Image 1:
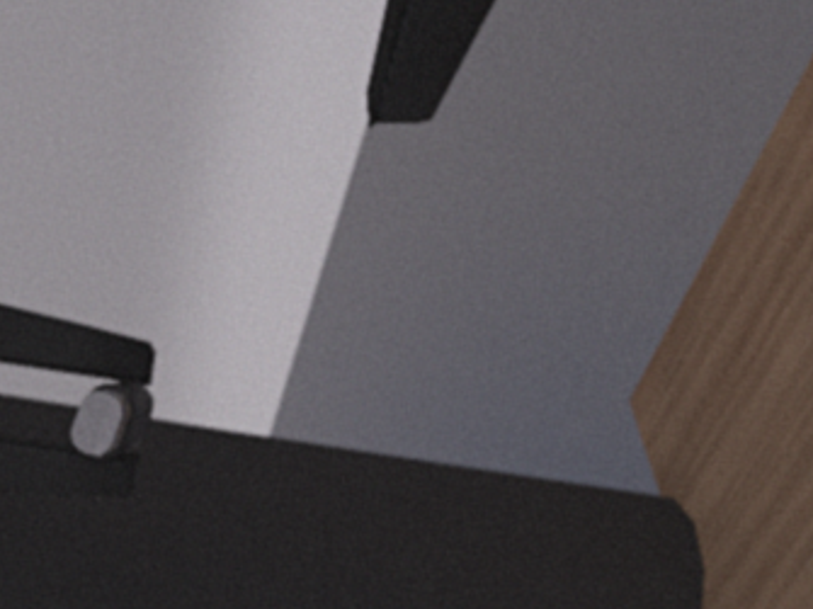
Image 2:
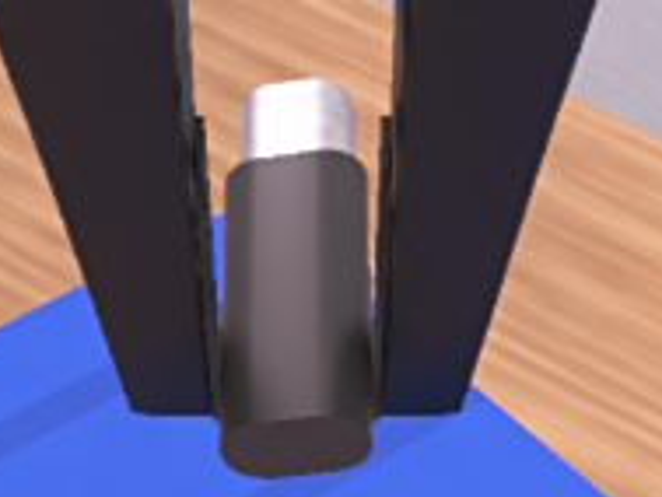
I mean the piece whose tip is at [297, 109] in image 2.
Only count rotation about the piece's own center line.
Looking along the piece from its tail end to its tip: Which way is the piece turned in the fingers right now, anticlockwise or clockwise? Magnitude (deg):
Anticlockwise, 12 degrees
